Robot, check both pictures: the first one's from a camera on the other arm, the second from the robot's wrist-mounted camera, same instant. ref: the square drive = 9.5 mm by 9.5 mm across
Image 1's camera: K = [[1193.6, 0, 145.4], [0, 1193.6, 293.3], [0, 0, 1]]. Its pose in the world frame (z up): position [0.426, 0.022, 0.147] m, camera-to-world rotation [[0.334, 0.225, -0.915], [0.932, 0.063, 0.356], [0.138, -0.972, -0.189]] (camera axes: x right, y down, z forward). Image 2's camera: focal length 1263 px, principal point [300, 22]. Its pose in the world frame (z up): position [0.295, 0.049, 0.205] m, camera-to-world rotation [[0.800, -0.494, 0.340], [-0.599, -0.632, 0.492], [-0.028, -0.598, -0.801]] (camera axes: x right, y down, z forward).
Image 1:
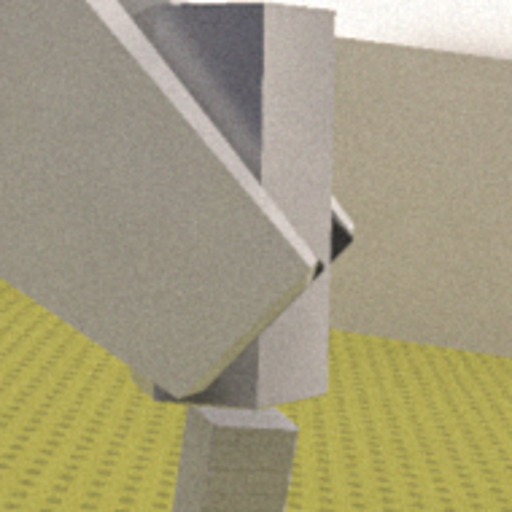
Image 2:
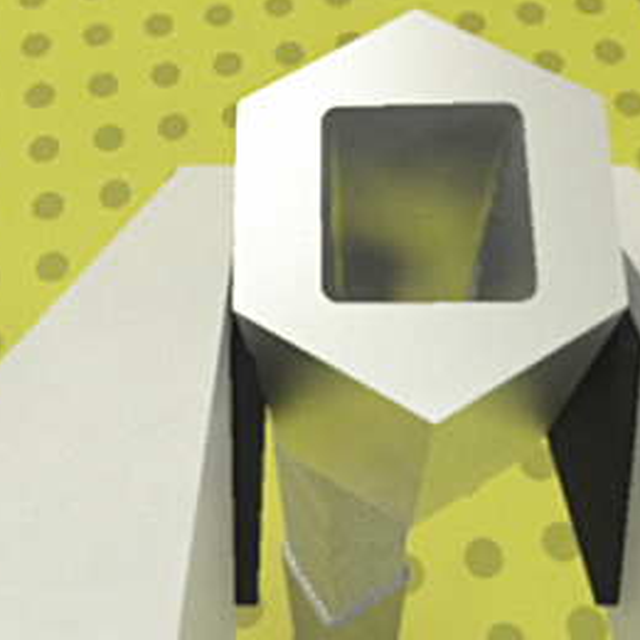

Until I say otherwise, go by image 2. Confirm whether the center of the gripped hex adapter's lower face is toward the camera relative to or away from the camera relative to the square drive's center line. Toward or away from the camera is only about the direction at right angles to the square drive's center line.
toward
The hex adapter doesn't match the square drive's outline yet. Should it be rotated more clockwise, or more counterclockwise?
It should be rotated more counterclockwise.
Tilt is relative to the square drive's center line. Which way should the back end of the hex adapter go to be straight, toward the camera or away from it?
Away from the camera, by 8.4°.
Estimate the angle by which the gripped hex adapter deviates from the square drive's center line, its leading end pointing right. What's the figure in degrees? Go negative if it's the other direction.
0.6
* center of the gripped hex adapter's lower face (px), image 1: [226, 389]
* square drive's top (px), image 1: [242, 413]
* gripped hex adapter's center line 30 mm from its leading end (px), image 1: [230, 90]
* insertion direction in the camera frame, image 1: [-0.14, 0.97, 0.19]
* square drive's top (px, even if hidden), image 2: [344, 380]
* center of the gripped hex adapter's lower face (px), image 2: [406, 379]
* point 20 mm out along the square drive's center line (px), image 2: [344, 263]
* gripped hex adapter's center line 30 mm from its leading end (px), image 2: [419, 250]
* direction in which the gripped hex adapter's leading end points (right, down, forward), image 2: [0.05, 0.47, 0.88]
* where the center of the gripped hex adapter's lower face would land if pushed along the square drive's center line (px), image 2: [404, 396]
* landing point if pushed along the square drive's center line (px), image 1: [221, 420]
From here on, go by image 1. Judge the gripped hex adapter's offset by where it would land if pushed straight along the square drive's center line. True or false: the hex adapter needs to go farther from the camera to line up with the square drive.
True
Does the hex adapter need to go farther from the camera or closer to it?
Farther from the camera, by 4.2 mm.
